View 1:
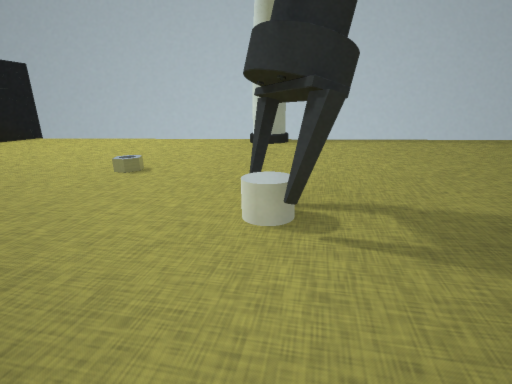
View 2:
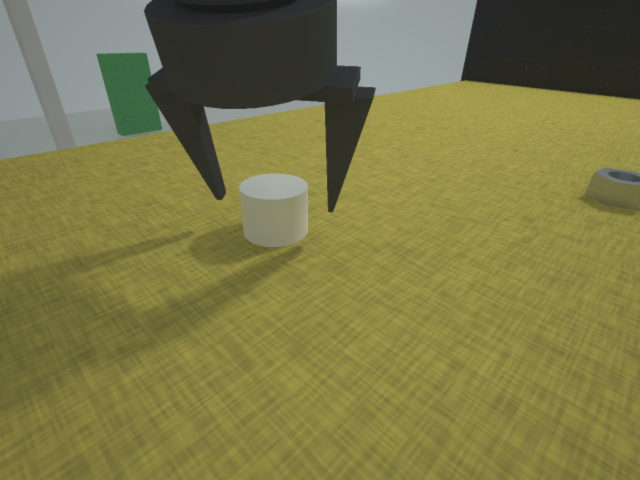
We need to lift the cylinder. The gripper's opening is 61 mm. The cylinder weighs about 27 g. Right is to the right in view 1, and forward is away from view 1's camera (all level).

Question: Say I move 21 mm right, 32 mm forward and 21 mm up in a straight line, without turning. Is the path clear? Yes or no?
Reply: Yes
